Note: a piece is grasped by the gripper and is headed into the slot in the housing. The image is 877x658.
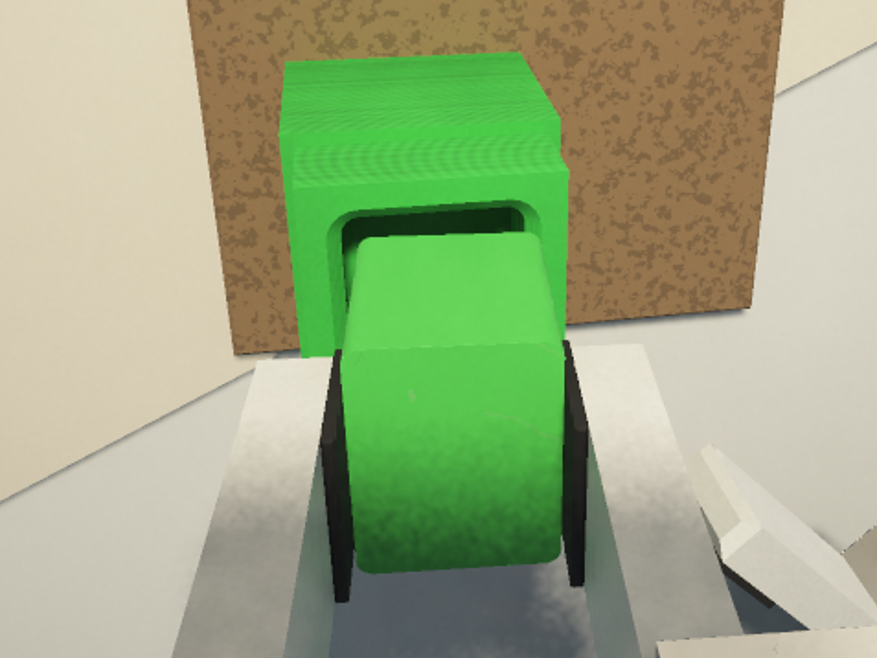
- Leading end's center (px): (452, 335)
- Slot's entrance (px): (438, 319)
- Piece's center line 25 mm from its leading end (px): (456, 441)
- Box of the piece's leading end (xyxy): [356, 231, 541, 432]
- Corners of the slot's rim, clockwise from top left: (339, 224), (527, 211), (526, 403), (355, 421)
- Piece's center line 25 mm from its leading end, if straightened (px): (476, 444)
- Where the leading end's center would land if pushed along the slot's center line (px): (449, 318)

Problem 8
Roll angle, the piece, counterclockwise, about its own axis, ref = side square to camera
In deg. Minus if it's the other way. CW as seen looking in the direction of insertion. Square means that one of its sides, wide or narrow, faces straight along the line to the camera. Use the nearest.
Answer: 0

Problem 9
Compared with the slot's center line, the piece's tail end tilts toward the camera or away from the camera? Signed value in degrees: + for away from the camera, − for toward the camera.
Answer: -2

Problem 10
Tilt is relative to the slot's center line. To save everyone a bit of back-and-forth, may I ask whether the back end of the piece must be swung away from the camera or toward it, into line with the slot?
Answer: Away

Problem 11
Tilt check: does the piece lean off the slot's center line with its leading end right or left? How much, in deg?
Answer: Right, 5°

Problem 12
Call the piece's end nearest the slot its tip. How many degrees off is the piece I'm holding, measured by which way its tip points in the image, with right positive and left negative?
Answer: 5°
